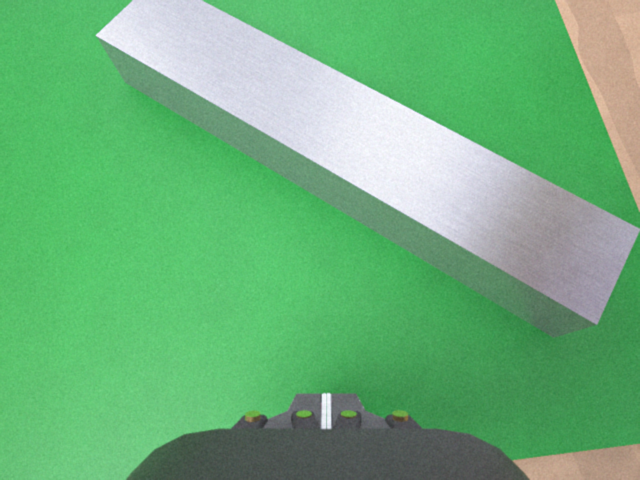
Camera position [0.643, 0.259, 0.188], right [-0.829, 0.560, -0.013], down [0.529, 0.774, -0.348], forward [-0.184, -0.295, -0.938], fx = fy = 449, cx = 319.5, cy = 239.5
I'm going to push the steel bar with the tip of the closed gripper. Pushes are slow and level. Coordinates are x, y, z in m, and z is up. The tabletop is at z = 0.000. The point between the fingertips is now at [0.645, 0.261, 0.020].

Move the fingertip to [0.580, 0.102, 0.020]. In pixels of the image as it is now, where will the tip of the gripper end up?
[251, 40]

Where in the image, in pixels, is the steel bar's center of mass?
[340, 143]

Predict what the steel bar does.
It slides, and turns clockwise by about 20° (seen from above).

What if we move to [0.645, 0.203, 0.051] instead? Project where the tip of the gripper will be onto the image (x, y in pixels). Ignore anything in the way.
[224, 256]
